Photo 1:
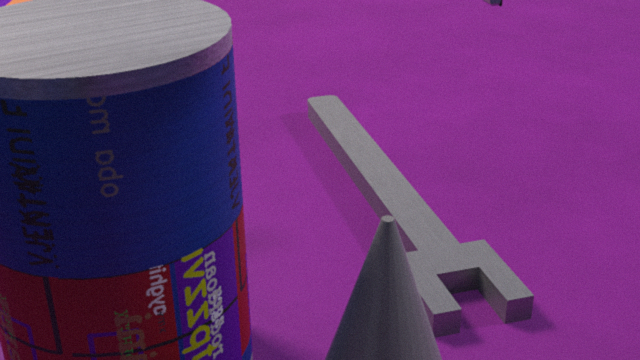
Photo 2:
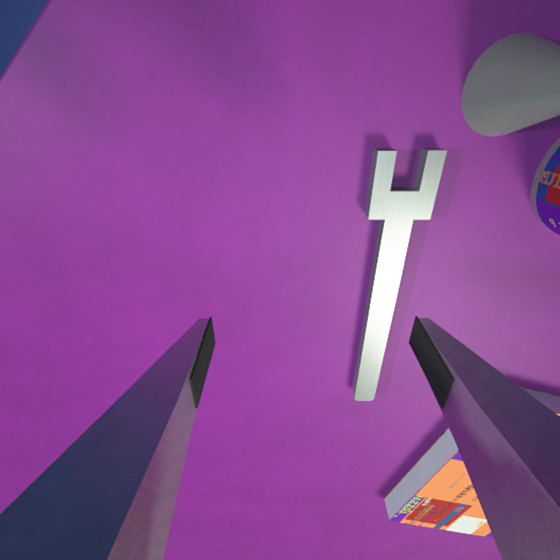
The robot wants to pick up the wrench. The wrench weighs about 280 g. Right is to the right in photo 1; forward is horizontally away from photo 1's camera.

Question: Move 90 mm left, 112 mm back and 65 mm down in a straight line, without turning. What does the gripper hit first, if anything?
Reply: The can
